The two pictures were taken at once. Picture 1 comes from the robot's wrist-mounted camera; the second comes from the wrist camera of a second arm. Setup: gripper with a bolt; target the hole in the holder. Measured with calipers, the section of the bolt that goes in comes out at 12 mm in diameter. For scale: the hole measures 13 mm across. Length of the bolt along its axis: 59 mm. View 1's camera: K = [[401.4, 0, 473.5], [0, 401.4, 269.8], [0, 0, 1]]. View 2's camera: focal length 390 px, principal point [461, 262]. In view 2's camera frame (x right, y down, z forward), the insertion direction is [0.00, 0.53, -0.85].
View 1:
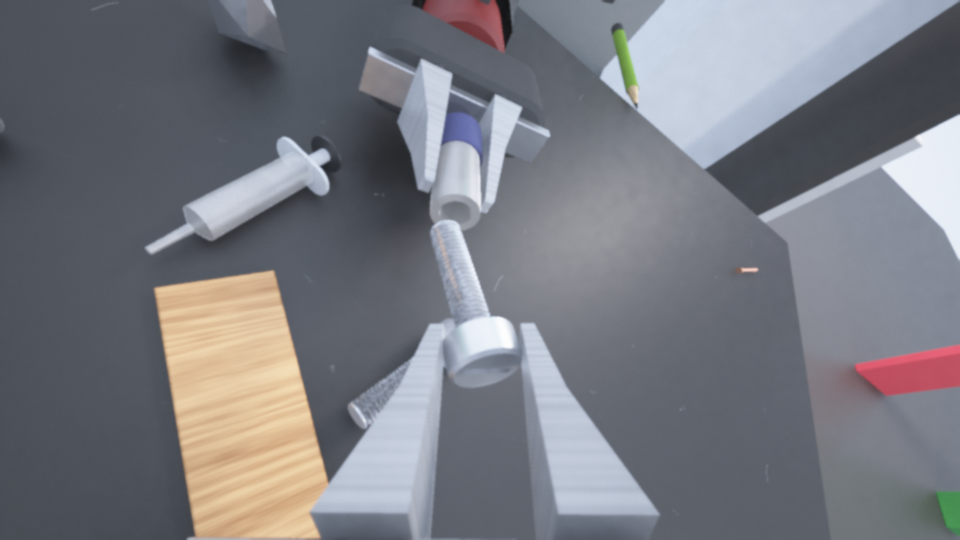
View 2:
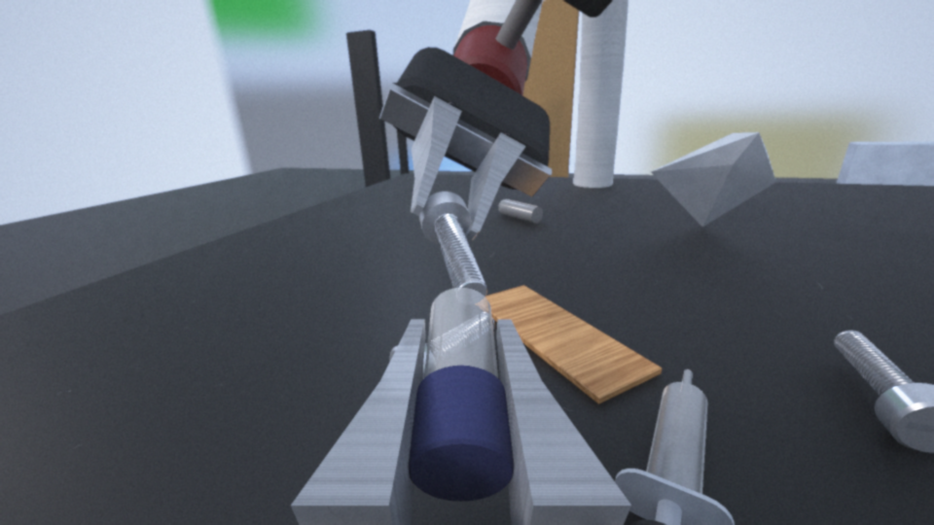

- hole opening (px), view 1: [455, 213]
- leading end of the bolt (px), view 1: [444, 230]
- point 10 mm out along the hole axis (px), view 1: [454, 231]
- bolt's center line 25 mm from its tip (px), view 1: [460, 281]
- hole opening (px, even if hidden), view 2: [461, 312]
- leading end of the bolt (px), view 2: [472, 293]
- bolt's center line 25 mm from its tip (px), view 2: [457, 253]
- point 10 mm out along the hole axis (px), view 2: [461, 294]
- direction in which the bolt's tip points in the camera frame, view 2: [0.22, 0.60, -0.77]
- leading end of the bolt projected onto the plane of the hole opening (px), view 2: [472, 313]
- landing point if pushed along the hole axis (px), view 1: [445, 210]

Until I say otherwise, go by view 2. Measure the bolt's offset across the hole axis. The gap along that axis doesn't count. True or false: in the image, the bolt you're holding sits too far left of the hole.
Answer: False

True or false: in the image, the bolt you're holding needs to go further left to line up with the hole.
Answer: True

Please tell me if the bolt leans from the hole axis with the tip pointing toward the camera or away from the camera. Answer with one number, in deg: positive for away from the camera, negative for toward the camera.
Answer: 7

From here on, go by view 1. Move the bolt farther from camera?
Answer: Yes

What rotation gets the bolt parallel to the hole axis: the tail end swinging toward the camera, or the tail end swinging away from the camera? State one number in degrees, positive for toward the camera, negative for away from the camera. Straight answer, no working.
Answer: -1

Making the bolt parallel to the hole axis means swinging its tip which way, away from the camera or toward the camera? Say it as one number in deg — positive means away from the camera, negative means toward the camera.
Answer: -1
